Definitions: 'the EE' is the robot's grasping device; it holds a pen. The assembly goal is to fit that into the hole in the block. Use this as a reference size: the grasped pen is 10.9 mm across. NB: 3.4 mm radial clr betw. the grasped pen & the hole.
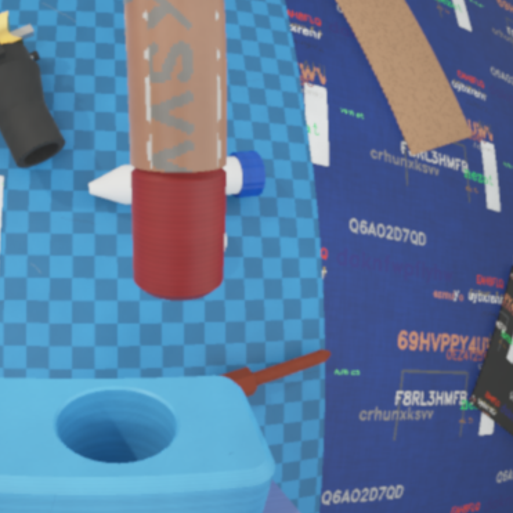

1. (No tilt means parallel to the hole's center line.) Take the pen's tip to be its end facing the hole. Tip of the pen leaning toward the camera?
No

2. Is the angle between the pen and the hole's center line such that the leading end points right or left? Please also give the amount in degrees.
Right, 2°

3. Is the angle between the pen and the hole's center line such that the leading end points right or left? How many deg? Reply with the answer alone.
Right, 2°

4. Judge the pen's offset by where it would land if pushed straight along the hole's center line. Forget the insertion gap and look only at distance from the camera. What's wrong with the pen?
Too close to the camera.

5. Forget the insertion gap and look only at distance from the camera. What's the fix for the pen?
Move it away from the camera.
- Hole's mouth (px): (116,420)
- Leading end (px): (178,284)
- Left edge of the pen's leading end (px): (141,284)
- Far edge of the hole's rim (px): (120,387)
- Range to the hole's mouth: 7.5 cm
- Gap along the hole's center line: 22.8 mm
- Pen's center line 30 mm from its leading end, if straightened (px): (186,29)
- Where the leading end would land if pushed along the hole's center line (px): (166,431)
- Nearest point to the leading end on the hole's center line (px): (119,276)
